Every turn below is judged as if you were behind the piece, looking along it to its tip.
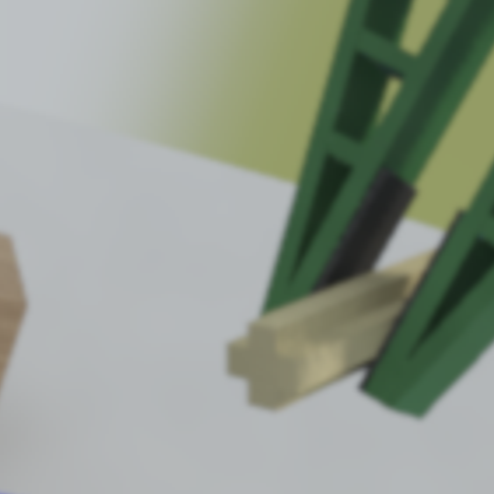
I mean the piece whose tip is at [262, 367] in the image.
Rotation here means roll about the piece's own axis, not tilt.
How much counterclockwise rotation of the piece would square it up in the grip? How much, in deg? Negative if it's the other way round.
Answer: 18
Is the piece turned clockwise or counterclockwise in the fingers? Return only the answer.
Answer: Clockwise
